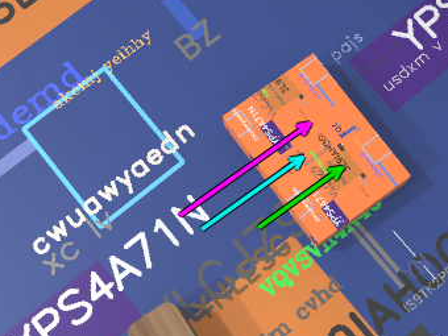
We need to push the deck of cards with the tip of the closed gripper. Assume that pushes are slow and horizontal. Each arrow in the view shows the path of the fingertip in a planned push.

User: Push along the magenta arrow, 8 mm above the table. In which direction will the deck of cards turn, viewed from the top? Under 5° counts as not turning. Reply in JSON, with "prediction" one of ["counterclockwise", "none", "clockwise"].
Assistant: {"prediction": "clockwise"}
